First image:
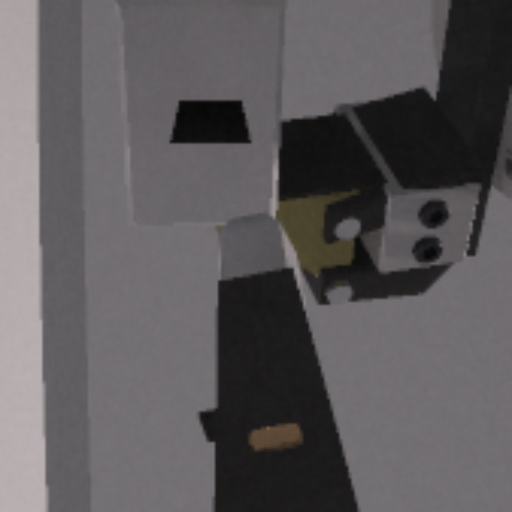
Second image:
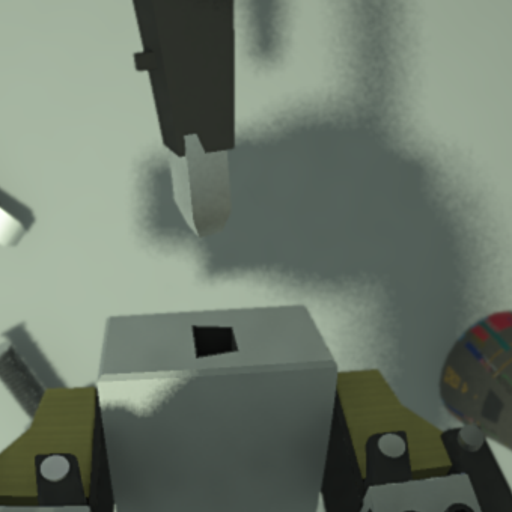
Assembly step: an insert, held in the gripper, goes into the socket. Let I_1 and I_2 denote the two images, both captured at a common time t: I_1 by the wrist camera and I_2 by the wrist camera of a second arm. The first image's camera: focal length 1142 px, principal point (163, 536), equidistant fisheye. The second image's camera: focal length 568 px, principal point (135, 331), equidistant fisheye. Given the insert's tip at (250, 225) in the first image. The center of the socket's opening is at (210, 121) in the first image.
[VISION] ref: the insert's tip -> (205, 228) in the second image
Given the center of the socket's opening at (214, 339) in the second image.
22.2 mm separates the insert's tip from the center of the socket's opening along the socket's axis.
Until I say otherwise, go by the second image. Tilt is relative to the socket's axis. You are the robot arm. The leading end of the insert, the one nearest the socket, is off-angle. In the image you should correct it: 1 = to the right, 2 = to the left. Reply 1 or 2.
2
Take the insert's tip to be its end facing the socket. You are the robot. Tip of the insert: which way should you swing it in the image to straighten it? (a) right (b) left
b
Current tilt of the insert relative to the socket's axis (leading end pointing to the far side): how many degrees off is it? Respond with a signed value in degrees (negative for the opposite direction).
4
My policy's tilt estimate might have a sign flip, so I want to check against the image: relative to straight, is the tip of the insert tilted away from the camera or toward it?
The tip is tilted away from the camera.
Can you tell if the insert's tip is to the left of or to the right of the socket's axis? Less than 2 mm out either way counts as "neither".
neither
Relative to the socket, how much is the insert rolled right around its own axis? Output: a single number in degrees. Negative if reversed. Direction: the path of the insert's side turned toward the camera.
12
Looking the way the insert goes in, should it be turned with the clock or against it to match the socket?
With it
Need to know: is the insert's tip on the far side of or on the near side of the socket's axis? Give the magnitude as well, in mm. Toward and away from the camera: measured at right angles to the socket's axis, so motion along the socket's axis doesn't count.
5.0 mm to the near side
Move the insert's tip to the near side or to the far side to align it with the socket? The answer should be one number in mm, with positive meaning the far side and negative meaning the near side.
5.0
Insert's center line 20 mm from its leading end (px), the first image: (266, 338)
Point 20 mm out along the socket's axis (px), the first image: (212, 206)
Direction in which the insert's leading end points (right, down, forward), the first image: [-0.05, -0.84, 0.54]
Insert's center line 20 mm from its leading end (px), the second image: (192, 99)
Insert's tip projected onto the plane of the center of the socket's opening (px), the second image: (208, 354)
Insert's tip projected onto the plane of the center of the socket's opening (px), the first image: (244, 130)
